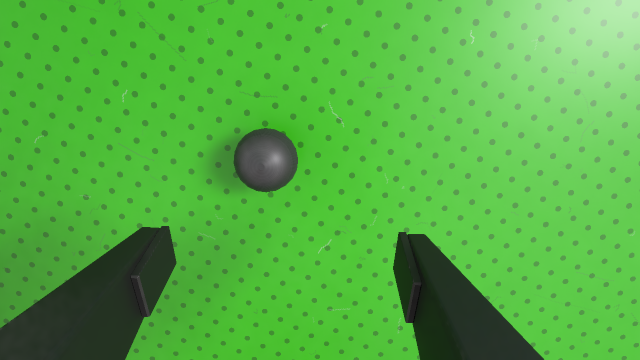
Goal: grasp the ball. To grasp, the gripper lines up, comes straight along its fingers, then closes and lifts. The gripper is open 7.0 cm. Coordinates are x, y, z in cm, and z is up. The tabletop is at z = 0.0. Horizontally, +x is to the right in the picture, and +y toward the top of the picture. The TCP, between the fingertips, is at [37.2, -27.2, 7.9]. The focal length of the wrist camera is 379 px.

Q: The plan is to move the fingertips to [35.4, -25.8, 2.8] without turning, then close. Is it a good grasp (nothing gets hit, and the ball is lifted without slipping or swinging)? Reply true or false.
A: false
